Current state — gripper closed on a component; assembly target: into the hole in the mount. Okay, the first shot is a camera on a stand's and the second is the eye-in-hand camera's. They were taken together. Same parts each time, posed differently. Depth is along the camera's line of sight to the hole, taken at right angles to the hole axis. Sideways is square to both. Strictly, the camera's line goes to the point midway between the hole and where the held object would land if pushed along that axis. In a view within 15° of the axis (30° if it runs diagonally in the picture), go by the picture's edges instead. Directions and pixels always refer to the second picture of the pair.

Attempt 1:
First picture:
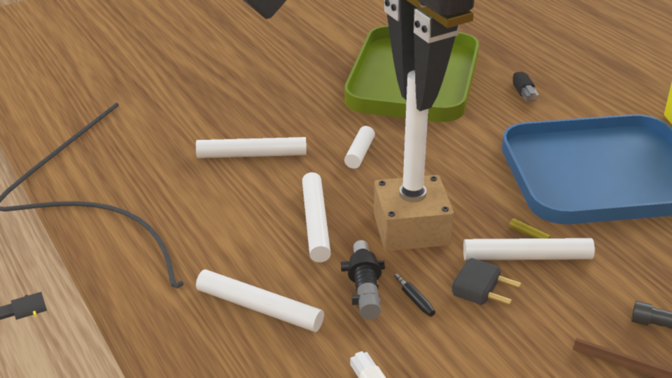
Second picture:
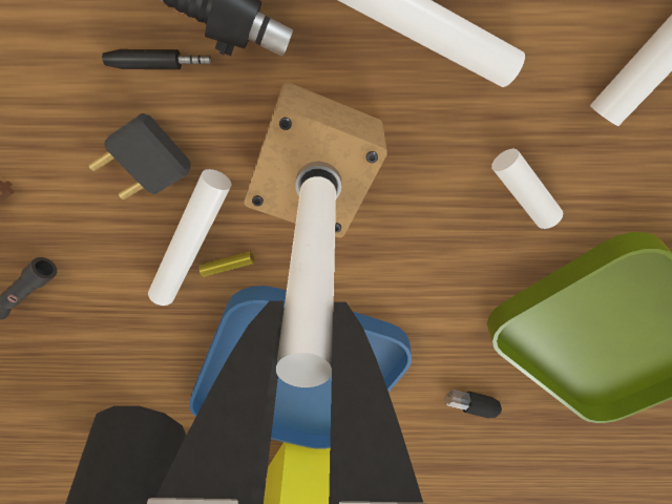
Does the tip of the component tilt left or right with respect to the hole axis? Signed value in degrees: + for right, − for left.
0
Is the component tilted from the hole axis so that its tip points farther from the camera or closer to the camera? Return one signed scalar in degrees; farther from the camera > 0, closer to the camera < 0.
0
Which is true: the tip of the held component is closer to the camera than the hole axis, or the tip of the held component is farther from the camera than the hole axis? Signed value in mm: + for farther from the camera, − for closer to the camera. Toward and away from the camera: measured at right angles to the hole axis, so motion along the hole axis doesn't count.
0.0
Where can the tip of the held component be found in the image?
(317, 192)

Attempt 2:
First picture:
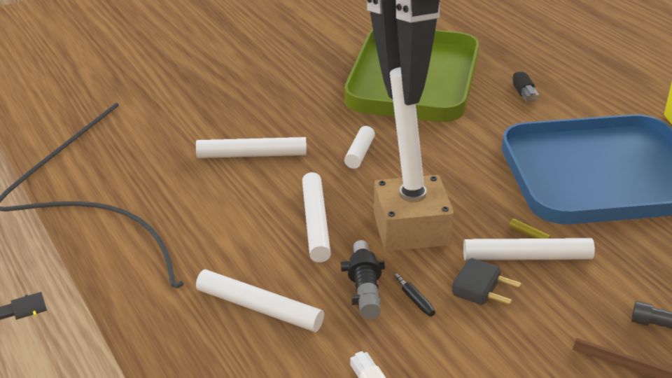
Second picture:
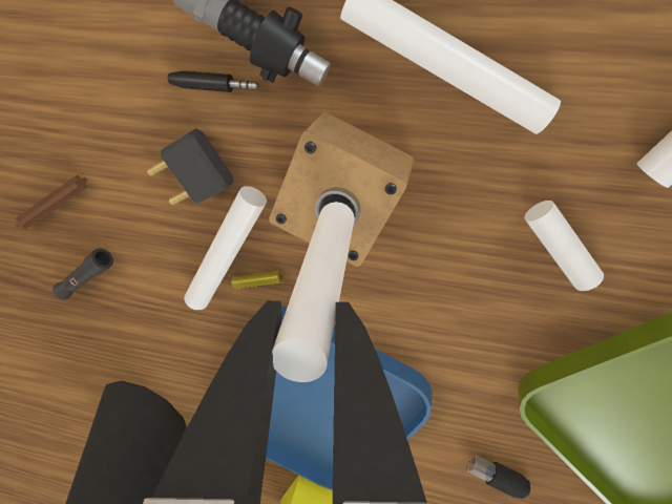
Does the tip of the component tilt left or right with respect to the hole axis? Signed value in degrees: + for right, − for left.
-5
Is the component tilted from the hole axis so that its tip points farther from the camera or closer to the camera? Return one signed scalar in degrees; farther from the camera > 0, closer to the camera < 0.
7
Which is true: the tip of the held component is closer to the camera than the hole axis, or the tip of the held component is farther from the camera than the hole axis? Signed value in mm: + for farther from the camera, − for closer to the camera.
0.7
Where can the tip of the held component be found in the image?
(336, 218)
